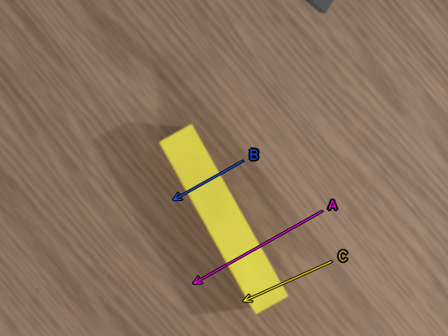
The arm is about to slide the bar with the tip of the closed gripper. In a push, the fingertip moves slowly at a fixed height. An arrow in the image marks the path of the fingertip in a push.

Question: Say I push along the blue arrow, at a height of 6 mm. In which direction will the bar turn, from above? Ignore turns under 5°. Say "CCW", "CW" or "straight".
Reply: CCW
